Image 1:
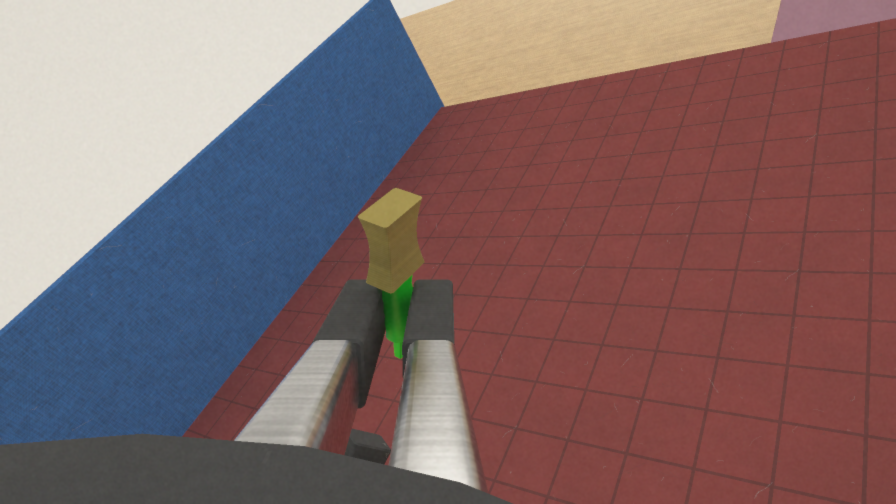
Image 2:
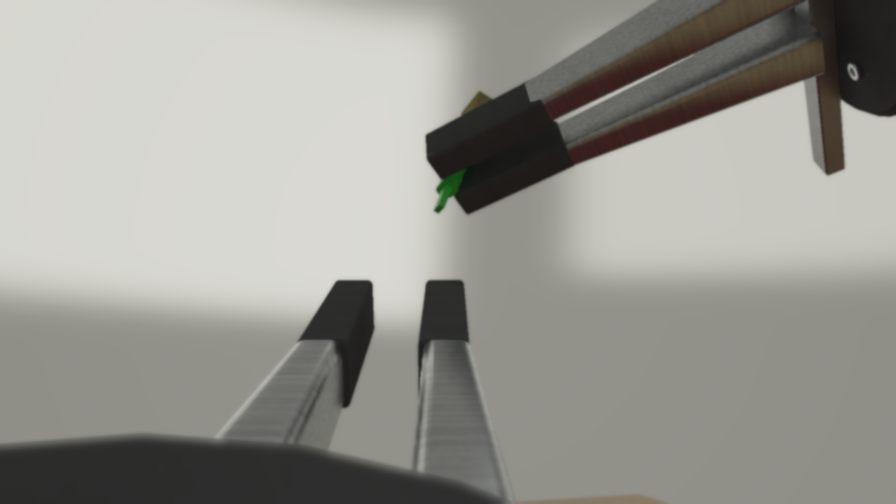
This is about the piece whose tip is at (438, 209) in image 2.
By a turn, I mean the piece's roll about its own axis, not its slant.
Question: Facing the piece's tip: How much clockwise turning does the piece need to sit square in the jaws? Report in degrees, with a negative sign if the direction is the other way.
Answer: 32
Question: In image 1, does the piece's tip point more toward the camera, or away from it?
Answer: away
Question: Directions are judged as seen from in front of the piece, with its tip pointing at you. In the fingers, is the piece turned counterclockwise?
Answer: yes
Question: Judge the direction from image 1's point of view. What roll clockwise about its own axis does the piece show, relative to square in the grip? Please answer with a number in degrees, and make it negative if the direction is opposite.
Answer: 32
